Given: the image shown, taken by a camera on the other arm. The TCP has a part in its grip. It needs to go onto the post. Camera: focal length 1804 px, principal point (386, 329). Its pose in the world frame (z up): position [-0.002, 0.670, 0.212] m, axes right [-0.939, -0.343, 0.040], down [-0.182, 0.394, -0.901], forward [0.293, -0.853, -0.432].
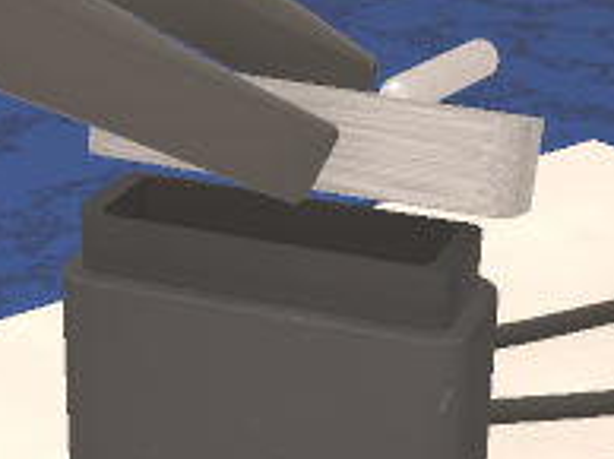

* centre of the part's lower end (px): (310, 181)
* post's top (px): (280, 218)
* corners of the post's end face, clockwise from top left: (72, 212), (129, 169), (487, 225), (450, 274)
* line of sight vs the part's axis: 85°
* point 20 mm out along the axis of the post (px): (282, 85)
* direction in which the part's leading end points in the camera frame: [-0.14, 0.98, 0.15]
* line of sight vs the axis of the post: 68°
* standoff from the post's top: 6 mm
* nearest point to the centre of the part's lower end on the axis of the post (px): (281, 181)
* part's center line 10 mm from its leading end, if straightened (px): (311, 115)
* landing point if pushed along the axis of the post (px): (309, 219)
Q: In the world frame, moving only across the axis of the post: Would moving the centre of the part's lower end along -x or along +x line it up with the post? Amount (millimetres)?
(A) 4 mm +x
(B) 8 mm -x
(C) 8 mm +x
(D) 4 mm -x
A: A
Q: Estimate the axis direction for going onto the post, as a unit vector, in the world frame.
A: [0.00, 0.00, -1.00]
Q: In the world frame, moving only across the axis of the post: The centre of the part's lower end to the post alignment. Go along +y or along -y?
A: +y
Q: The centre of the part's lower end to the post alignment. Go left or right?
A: left
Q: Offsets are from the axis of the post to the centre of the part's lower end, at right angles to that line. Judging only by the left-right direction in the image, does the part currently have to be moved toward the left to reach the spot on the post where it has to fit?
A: Yes
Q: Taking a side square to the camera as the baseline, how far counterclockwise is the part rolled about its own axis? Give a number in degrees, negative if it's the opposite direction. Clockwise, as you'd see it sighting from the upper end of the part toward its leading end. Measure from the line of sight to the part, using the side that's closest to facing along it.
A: -15
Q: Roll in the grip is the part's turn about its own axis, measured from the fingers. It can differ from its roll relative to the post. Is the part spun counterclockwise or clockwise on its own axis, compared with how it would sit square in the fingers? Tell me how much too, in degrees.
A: 5° clockwise
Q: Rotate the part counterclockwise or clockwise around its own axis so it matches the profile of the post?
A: clockwise
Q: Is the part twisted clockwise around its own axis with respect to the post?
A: no
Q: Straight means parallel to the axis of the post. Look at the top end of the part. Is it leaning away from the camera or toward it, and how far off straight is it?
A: Away from the camera, 16 degrees
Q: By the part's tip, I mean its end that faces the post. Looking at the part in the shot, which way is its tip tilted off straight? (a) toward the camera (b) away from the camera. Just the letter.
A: a
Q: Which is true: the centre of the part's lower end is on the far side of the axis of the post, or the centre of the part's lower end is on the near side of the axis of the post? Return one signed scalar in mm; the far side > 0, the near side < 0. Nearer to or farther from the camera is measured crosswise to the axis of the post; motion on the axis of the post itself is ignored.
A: 0
